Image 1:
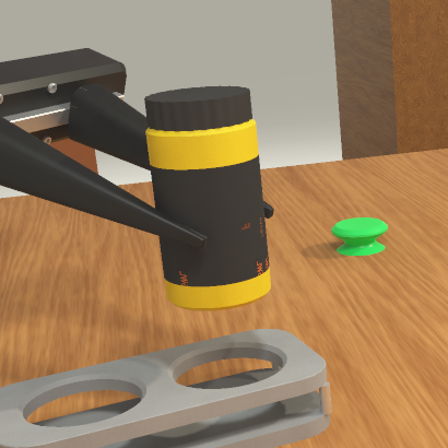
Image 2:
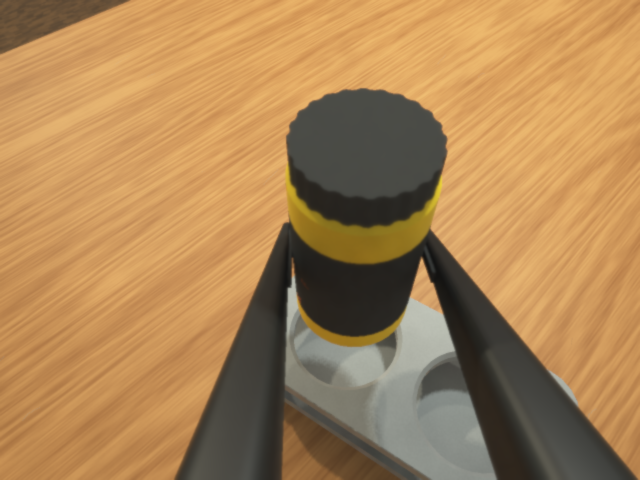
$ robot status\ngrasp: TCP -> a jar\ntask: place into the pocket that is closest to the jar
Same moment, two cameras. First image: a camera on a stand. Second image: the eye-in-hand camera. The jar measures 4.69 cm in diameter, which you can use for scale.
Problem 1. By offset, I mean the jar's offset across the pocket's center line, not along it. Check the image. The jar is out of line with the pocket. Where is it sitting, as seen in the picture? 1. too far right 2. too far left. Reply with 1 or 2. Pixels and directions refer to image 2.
1
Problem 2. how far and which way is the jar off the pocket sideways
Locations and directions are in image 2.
1.0 mm right
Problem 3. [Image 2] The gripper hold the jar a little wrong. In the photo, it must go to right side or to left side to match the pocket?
Left side
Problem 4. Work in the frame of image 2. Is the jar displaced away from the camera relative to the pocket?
Yes
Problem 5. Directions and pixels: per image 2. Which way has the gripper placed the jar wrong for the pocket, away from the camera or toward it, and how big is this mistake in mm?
Away from the camera, 1.0 mm.
